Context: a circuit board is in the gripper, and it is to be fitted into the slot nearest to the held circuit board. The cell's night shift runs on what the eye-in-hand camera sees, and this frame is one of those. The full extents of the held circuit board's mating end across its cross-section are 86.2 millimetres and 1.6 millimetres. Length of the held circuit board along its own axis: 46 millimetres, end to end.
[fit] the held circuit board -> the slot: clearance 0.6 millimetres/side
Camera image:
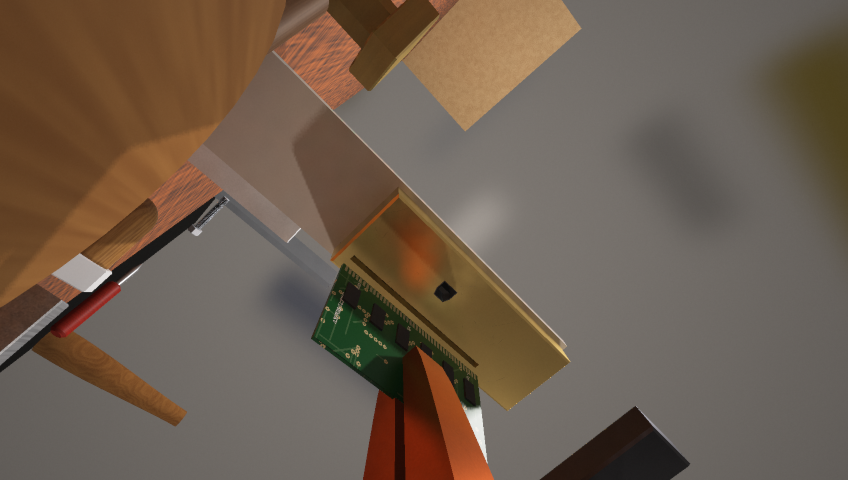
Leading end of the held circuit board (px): [414, 324]
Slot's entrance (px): [418, 315]
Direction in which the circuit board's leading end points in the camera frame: [0.03, -0.45, 0.89]
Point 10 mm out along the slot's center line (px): [419, 326]
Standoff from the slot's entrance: 13 mm
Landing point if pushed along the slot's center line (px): [413, 309]
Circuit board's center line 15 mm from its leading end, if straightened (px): [416, 343]
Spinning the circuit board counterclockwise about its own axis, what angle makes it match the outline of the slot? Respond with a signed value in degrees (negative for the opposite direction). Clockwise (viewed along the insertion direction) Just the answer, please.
0
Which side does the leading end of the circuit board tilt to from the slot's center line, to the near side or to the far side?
Near side
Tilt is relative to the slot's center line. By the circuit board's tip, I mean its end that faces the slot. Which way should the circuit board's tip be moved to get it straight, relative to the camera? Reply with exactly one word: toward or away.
away
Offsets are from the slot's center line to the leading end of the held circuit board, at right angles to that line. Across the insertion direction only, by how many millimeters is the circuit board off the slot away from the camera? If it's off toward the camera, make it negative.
-3 mm
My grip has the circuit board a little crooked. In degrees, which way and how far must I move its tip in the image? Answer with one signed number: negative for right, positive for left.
6°
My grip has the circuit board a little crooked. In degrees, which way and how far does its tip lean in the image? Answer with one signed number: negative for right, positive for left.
-6°
